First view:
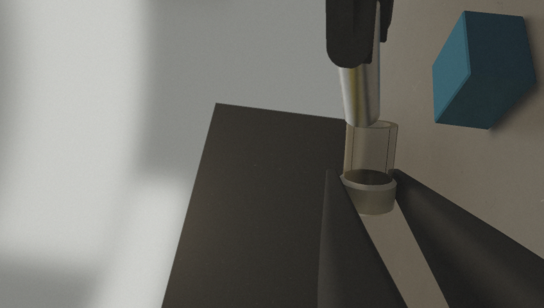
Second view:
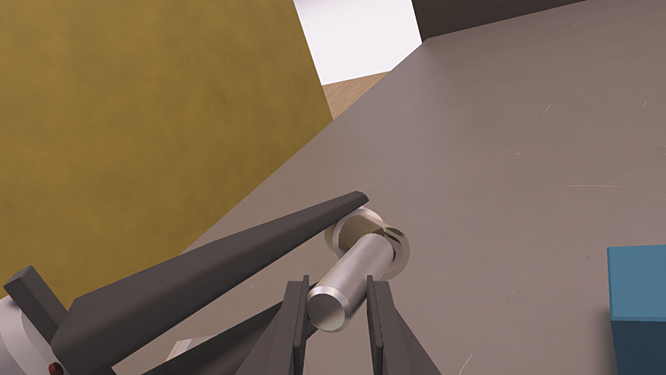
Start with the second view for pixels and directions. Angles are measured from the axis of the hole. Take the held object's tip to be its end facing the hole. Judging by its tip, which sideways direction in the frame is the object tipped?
Right
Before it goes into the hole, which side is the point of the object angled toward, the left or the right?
It's angled toward the right.
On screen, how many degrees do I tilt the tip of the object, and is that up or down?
4°, down
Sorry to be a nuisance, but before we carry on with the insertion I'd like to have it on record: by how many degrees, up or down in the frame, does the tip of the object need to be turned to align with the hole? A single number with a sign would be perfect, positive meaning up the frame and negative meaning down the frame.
-4°
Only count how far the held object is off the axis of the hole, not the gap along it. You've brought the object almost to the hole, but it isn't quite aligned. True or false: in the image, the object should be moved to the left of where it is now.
False
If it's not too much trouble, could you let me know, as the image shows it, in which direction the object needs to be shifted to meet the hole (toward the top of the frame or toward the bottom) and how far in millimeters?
Toward the bottom of the frame, 2.4 mm
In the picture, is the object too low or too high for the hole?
It's too high in the picture.
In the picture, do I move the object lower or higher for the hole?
Move it lower in the picture.
